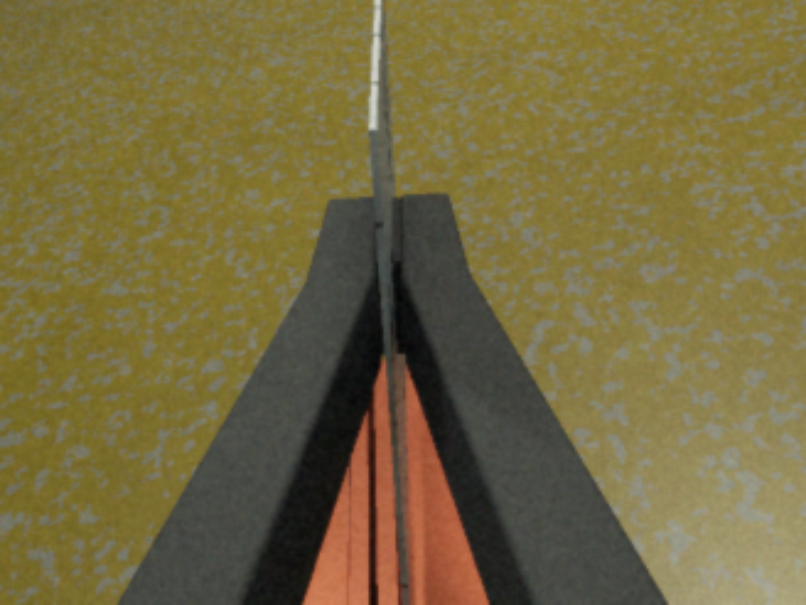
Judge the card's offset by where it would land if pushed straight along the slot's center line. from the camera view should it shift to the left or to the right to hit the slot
to the left

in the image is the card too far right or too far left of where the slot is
too far right

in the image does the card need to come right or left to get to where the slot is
left

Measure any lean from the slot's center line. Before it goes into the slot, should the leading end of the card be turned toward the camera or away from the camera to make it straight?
toward

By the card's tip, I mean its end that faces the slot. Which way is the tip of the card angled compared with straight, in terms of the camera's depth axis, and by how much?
Away from the camera, 4°

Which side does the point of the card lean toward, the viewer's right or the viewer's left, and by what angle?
The viewer's left, 10°

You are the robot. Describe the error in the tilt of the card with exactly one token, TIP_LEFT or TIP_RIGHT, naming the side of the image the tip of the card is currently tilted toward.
TIP_LEFT

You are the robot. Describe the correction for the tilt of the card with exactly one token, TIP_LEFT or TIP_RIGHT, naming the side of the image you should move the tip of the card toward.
TIP_RIGHT

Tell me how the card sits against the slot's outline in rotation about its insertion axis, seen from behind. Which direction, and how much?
Clockwise, 2 degrees

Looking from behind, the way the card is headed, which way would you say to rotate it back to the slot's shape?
Counterclockwise.
